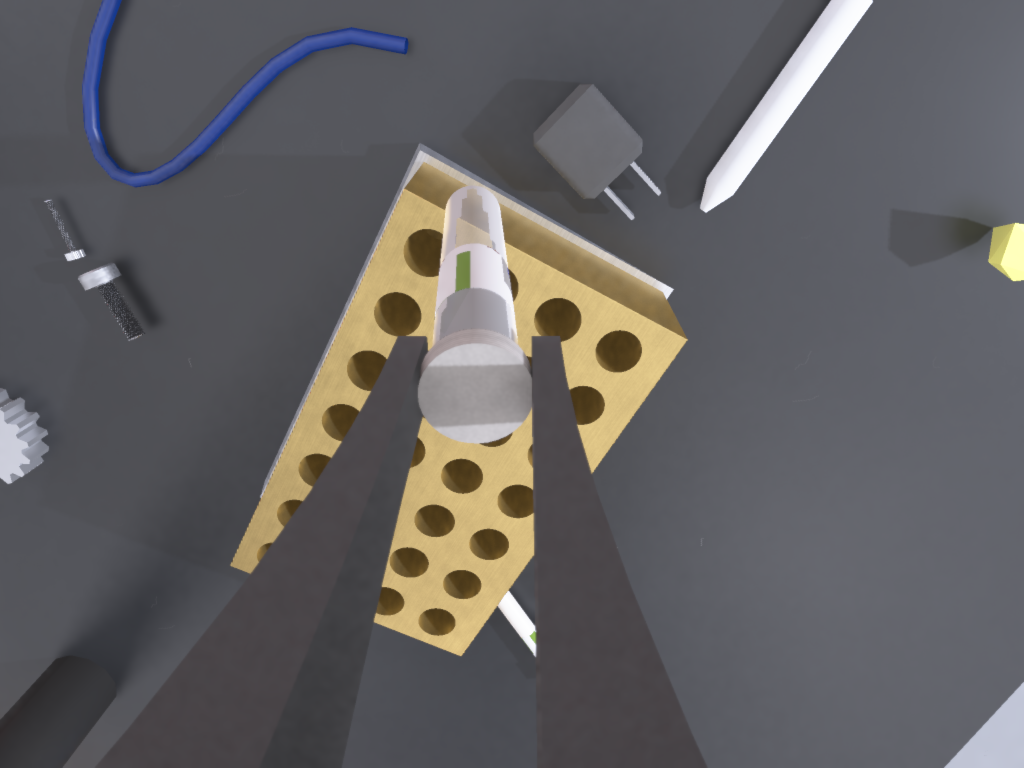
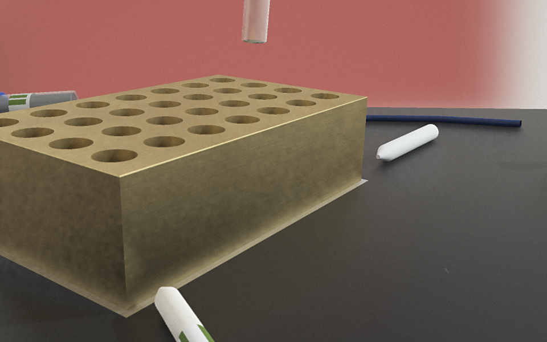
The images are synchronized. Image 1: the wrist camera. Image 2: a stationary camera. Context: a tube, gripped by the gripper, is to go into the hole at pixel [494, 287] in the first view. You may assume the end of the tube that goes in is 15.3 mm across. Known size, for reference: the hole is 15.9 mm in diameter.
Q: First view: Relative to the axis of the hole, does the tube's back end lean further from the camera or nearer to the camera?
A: Further
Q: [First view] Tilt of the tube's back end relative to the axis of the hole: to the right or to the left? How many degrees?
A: Right, 5 deg
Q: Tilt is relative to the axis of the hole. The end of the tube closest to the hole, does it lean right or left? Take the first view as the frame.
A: It leans left.
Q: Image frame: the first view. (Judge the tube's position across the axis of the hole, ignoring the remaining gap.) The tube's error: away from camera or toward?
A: Toward the camera.
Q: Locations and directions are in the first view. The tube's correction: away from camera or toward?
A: Away from the camera.
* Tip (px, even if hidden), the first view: (472, 212)
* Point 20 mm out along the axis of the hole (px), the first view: (491, 309)
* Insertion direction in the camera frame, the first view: [0.02, -0.45, 0.89]
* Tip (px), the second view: (253, 41)
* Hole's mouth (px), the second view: (253, 85)
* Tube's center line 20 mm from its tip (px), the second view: (256, 8)
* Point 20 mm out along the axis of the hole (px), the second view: (254, 50)
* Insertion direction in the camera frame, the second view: [-0.03, 0.95, 0.31]
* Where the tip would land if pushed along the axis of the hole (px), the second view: (253, 76)
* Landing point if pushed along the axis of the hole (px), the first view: (477, 195)
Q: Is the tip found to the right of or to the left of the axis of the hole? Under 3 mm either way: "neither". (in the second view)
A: neither
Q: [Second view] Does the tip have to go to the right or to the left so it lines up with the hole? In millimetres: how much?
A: Right, 0.3 mm
